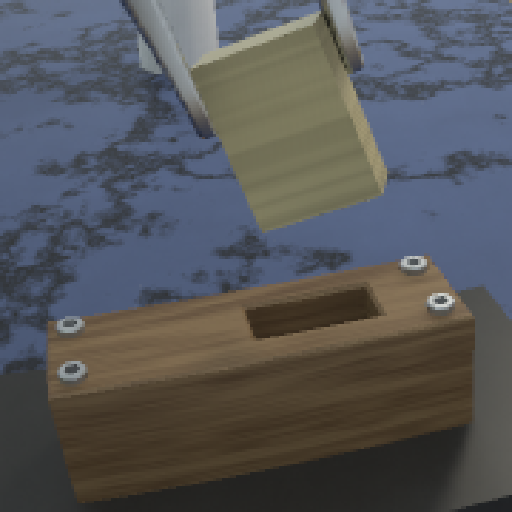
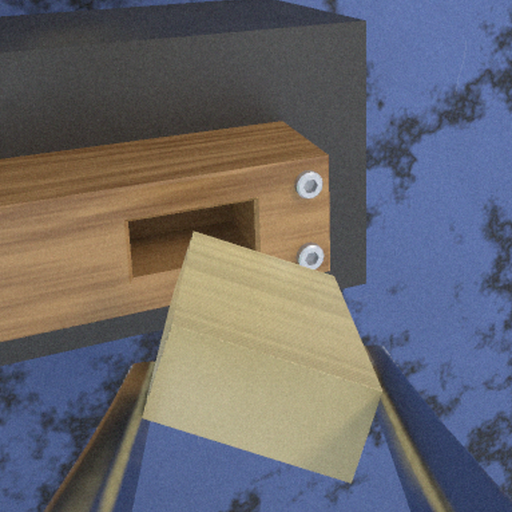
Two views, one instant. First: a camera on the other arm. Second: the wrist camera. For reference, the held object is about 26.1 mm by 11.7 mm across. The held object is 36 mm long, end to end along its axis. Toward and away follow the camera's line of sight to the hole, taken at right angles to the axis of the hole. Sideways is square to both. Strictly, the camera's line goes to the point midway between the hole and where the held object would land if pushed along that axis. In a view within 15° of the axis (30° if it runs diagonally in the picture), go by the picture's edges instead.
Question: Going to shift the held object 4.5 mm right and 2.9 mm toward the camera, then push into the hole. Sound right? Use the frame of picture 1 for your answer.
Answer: No. That move goes the wrong way. Swing the held object's rear end 18° right and 6° toward the camera, pivoting on its leading end. Roll it 22° counterclockwise, as seen from its rear end. Move the held object 4.5 mm left and 2.9 mm toward the camera. Then slide it straight in.
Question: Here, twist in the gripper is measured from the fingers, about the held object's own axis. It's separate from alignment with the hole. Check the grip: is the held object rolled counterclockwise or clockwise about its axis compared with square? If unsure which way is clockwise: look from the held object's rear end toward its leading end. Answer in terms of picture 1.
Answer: Clockwise
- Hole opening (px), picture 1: (312, 310)
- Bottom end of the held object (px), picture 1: (325, 202)
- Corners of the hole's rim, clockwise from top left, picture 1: (244, 306), (364, 283), (381, 313), (255, 338)
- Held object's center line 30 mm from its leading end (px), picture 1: (268, 68)
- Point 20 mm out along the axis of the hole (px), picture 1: (305, 227)
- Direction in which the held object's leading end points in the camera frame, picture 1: [0.36, 0.89, 0.26]
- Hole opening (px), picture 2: (195, 239)
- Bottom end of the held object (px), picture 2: (253, 284)
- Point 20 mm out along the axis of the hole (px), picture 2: (220, 289)
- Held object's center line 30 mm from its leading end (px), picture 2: (260, 376)
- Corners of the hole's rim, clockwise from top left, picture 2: (128, 223), (255, 201), (257, 255), (133, 280)
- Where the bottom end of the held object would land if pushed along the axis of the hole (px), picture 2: (218, 227)
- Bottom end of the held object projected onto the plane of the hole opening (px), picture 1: (332, 301)
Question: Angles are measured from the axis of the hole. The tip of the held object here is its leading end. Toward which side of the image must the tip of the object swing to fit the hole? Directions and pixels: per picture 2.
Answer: Left
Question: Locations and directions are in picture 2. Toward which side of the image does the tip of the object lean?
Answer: Right
